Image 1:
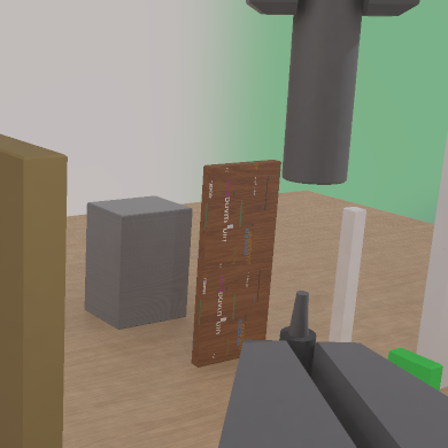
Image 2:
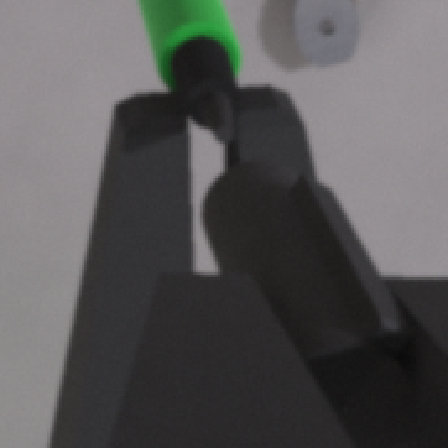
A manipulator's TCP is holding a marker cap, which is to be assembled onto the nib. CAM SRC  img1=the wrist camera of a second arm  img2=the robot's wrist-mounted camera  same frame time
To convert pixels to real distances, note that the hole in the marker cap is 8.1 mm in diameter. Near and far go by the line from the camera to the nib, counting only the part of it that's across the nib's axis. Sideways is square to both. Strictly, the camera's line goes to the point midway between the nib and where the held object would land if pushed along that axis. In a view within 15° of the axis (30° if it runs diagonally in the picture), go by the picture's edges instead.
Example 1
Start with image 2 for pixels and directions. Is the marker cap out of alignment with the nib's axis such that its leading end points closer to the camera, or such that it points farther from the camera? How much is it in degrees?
6° farther
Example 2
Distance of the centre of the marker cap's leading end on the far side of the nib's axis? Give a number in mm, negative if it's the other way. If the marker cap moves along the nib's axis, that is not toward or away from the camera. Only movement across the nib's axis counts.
-1
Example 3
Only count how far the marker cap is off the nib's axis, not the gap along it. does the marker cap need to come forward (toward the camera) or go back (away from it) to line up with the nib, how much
back, 1 mm
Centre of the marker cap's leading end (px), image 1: [314, 179]
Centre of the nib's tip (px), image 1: [302, 292]
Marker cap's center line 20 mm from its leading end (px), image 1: [323, 66]
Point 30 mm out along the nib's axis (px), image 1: [319, 137]
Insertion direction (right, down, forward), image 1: [-0.02, 0.93, 0.37]
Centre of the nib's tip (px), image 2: [224, 134]
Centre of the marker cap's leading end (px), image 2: [255, 210]
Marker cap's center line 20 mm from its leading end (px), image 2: [289, 286]
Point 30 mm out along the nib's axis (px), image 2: [267, 259]
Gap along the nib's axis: 22 mm
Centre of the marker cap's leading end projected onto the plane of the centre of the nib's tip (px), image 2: [225, 123]
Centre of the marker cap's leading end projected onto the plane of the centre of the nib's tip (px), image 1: [302, 290]
